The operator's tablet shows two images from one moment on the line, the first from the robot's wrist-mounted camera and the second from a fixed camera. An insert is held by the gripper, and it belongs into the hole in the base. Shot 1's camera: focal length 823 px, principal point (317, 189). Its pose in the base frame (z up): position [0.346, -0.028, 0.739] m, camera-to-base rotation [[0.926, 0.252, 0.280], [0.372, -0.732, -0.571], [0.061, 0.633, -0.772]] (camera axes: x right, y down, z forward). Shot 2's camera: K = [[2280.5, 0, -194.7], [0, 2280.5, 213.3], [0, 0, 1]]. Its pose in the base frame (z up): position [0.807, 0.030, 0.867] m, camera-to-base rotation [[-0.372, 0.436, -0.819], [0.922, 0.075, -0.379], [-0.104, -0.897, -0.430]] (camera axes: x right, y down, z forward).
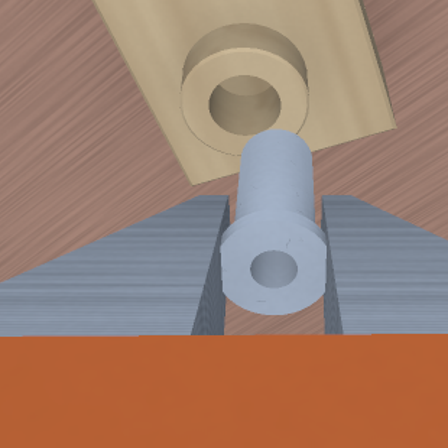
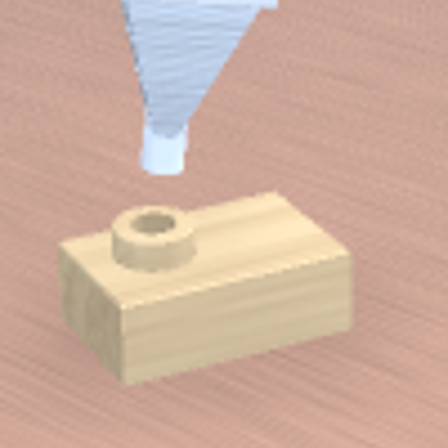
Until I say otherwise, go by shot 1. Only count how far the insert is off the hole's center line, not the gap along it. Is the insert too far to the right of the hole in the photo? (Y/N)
Y
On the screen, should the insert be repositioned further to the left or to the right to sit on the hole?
It should be repositioned further to the left.
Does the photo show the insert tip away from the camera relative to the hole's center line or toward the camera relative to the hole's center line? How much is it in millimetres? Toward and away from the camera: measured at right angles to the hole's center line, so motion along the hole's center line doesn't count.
toward, 2 mm
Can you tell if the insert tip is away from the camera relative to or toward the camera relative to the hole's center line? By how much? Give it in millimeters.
toward, 2 mm
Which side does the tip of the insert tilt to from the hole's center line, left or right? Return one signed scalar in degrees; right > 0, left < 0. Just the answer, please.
2
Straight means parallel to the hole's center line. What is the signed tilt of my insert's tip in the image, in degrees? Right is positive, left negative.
2°
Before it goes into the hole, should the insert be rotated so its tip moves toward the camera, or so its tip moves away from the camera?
It should be rotated so its tip moves toward the camera.
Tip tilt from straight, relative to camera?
8° away from the camera.
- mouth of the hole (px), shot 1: (245, 106)
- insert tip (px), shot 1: (276, 160)
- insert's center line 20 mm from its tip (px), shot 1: (274, 254)
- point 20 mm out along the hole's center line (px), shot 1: (244, 195)
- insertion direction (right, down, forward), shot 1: [-0.06, -0.63, 0.77]
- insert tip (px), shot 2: (161, 166)
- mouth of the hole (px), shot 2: (152, 223)
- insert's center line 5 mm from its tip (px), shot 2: (164, 145)
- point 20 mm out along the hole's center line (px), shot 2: (149, 141)
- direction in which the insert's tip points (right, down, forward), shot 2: [-0.03, 0.91, 0.40]
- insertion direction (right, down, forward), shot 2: [0.10, 0.90, 0.43]
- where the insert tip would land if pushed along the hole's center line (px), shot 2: (164, 231)
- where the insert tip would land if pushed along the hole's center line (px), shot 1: (274, 93)
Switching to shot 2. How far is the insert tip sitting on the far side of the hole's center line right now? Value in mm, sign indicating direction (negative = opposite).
-4
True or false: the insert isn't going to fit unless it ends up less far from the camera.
False
